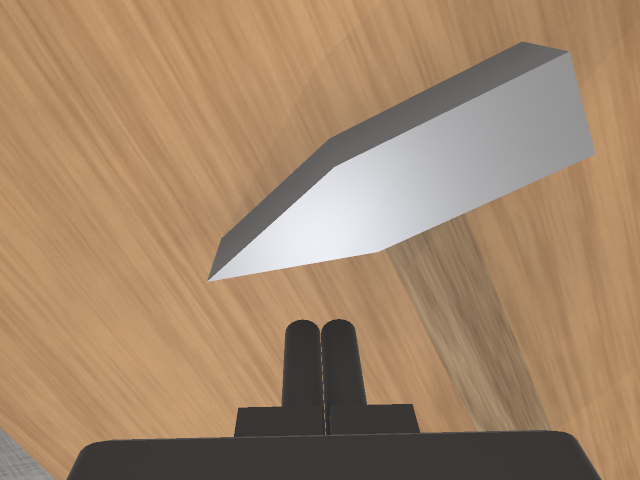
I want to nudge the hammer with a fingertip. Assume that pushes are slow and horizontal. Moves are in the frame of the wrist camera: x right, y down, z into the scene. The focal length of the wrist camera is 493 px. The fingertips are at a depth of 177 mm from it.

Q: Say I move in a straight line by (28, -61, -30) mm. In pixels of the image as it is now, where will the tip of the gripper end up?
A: (415, 148)

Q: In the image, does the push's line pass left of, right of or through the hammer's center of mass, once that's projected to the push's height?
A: Left of it

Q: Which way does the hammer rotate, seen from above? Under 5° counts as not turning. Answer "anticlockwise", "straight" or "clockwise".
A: clockwise

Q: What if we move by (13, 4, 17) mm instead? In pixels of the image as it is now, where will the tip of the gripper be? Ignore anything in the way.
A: (352, 335)

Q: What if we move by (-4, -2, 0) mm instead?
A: (309, 327)
